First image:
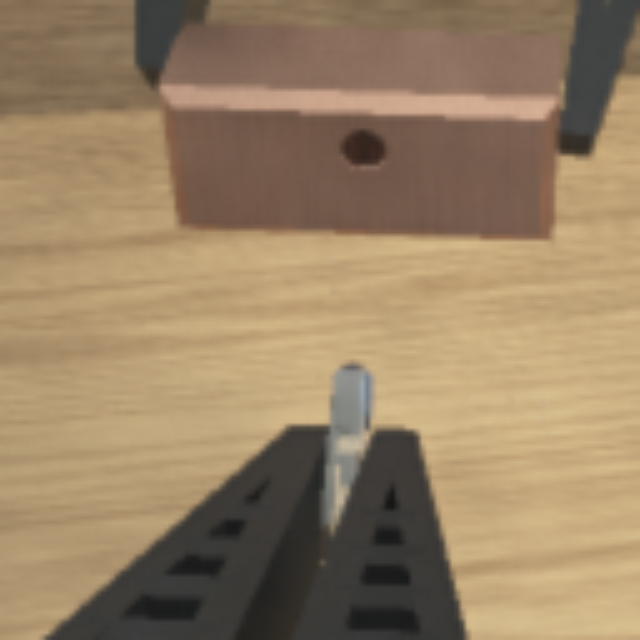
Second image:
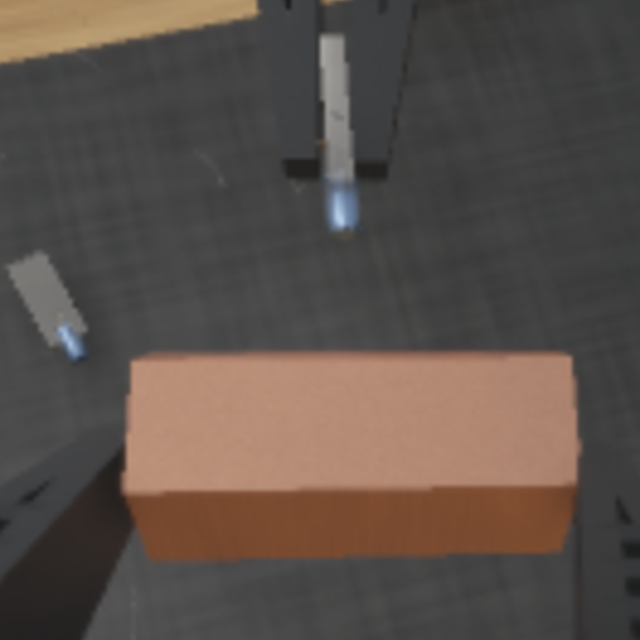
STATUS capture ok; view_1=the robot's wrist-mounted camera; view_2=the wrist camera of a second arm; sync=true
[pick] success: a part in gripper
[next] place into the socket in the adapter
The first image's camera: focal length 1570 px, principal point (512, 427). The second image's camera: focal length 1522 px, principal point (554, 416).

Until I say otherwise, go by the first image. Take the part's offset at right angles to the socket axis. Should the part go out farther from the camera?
No
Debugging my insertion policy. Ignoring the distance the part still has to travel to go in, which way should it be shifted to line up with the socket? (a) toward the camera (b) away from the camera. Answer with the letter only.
a
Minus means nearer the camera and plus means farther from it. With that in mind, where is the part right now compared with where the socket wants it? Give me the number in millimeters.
+11.2 mm
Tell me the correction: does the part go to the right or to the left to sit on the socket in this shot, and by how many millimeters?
To the left, 2.9 millimeters
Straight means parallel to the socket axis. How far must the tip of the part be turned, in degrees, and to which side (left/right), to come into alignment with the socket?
3 degrees, right
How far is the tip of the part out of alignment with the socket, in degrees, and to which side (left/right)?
3 degrees, left
